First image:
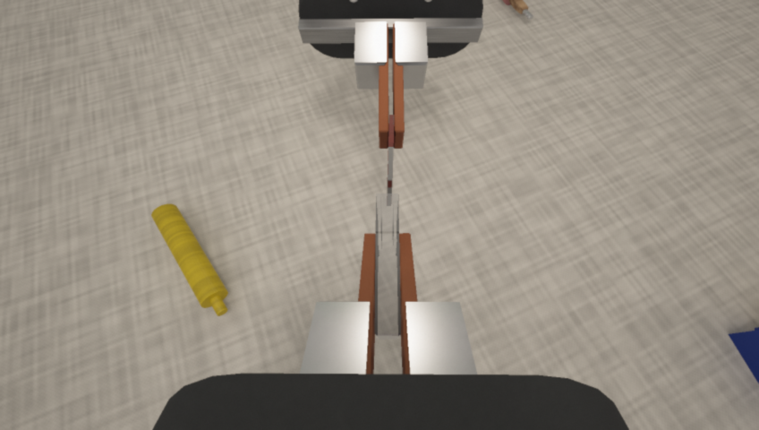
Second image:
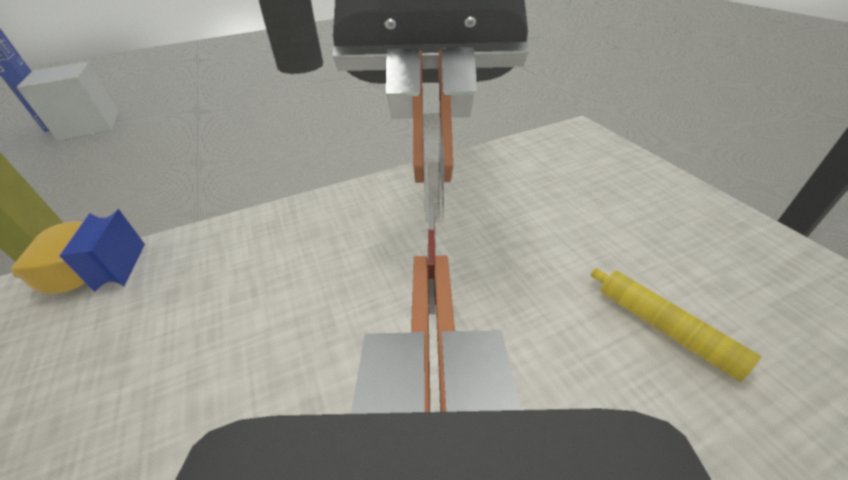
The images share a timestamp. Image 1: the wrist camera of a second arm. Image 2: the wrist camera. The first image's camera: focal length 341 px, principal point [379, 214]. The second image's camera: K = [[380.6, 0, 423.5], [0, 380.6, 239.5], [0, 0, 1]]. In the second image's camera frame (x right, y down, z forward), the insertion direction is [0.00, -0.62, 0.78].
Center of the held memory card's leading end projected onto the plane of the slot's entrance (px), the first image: [389, 219]
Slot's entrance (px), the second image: [434, 192]
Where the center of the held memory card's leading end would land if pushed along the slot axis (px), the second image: [431, 212]
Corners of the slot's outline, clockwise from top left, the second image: [428, 162], [439, 162], [439, 219], [429, 219]
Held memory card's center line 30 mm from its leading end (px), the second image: [431, 286]
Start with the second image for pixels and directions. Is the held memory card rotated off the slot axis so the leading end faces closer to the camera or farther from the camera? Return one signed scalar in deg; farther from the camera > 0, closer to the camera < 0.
-1.4
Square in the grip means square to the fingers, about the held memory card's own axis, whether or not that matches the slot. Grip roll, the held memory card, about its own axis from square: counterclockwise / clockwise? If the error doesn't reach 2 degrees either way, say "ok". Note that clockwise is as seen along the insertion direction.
ok
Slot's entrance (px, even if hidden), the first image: [387, 210]
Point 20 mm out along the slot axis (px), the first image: [387, 164]
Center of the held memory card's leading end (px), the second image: [432, 228]
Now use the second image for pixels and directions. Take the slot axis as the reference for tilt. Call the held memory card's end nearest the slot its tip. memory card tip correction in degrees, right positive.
-1.9
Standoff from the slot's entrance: 11.4 mm
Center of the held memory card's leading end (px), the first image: [389, 194]
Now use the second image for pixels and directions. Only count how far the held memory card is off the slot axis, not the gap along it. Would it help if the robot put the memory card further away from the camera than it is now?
No
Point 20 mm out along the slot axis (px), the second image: [435, 222]
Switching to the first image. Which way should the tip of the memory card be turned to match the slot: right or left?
Right
